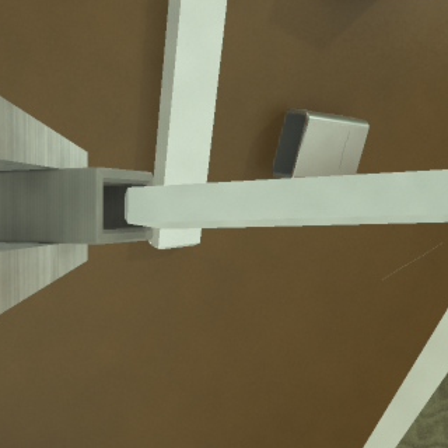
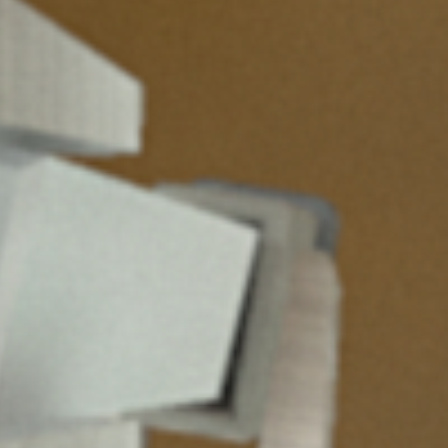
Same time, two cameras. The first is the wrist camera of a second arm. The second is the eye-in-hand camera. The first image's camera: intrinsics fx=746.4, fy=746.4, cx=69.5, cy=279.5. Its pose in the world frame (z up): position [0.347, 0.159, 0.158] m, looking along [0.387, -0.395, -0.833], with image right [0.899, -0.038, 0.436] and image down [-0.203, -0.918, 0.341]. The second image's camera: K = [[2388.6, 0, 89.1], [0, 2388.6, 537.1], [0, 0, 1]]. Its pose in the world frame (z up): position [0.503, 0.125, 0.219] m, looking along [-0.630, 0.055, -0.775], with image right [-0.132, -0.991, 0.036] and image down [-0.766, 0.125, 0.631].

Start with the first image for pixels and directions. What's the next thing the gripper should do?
Roll the held object 5 deg counterclockwise, as seen from its back end. Then guide it straight in.
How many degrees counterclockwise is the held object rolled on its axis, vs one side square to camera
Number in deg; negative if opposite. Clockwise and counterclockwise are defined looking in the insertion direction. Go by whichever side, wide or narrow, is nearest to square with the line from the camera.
-6
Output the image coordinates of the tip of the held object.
[141, 209]
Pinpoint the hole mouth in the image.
[128, 206]
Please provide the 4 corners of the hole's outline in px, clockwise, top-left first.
[105, 181], [149, 184], [149, 227], [105, 230]
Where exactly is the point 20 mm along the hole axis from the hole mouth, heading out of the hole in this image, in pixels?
[261, 204]
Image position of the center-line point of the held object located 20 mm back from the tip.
[276, 204]
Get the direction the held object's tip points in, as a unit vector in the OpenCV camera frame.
[-0.86, -0.01, 0.50]
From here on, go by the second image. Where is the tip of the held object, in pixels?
[207, 307]
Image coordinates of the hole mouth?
[202, 312]
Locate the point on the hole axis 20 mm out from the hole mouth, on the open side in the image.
[165, 313]
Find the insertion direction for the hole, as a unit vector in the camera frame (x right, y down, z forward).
[0.17, -0.10, 0.98]
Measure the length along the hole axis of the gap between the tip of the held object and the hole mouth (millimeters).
1.9 mm
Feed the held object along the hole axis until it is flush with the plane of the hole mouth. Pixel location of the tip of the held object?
[210, 307]
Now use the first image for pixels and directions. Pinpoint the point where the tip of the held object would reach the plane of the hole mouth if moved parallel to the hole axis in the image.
[129, 209]
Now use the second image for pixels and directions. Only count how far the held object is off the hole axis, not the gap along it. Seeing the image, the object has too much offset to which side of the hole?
The right
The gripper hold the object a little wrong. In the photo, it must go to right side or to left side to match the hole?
Left side
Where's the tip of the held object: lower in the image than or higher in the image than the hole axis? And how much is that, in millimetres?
higher, 0.4 mm
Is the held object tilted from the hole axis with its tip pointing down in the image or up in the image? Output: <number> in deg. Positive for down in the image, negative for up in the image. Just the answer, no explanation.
1
